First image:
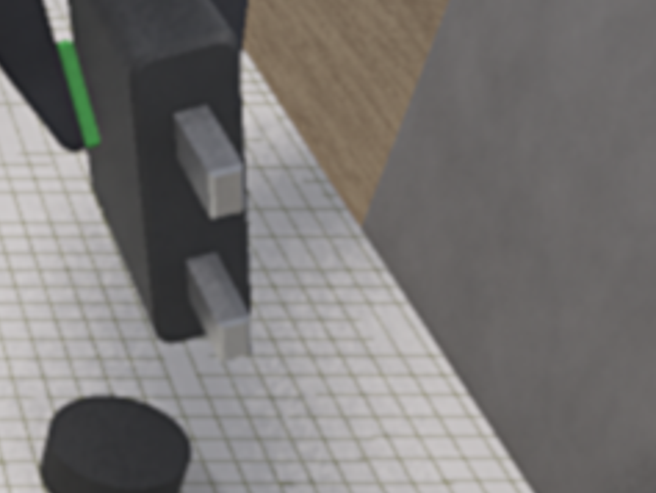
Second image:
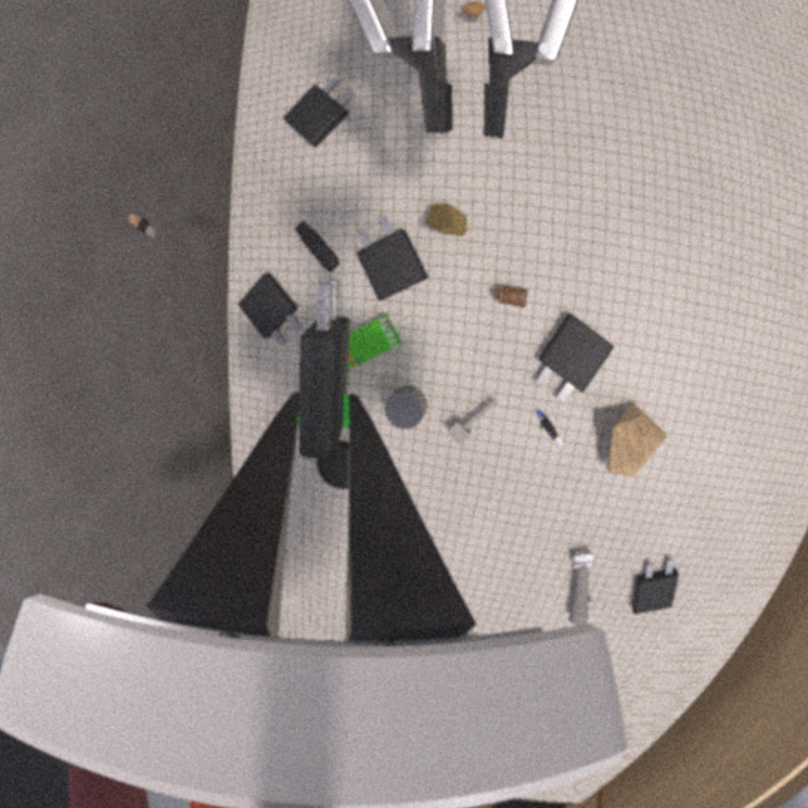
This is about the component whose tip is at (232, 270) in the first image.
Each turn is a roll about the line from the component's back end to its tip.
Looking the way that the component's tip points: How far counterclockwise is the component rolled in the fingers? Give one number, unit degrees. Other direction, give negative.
6
